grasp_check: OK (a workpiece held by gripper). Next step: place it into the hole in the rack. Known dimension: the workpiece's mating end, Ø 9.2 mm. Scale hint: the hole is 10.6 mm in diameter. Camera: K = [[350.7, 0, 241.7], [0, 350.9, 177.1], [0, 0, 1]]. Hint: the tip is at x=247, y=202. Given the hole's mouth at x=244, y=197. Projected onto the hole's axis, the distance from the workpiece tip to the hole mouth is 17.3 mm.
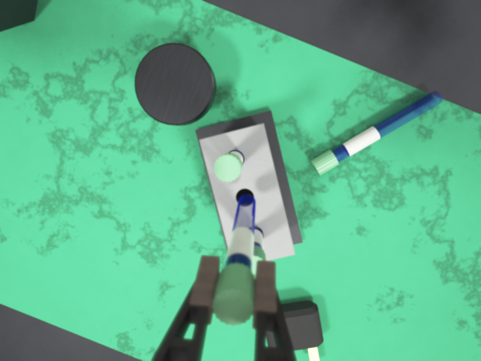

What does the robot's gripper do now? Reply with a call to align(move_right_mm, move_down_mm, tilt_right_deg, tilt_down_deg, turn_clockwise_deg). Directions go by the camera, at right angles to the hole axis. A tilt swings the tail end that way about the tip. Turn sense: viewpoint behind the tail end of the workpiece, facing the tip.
align(-1.8, 1.0, 1, -7, 0)
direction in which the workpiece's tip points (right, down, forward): [0.06, -0.25, 0.97]
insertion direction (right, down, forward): [0.05, -0.13, 0.99]
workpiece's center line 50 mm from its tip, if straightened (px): x=242, y=228
